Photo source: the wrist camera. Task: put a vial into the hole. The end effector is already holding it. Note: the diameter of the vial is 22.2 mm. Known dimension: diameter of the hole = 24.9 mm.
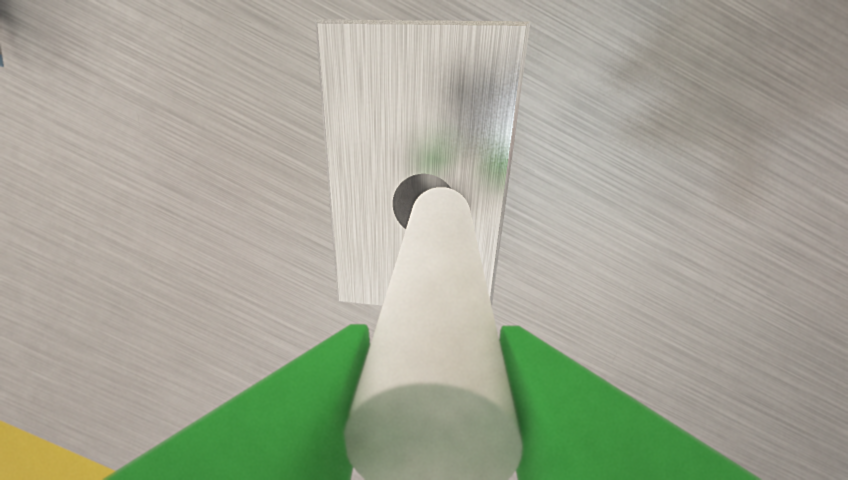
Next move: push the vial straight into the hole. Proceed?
Not yet. Tilt the vial's back end 4.3° to the left, pivoting on its tip. Shift the vial 7 mm to the left. Then guide it straight in.

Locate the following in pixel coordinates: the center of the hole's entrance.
[424, 206]

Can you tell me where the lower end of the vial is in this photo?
[441, 215]

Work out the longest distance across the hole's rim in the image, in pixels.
65 px

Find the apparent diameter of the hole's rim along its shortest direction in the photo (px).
61 px

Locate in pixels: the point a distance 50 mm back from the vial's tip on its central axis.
[438, 281]

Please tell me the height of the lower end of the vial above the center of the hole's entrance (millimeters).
1 mm

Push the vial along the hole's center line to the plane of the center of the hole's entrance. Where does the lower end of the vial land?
[441, 214]

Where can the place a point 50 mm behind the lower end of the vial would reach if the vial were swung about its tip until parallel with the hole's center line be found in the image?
[421, 280]

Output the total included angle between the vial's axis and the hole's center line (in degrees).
4.6°
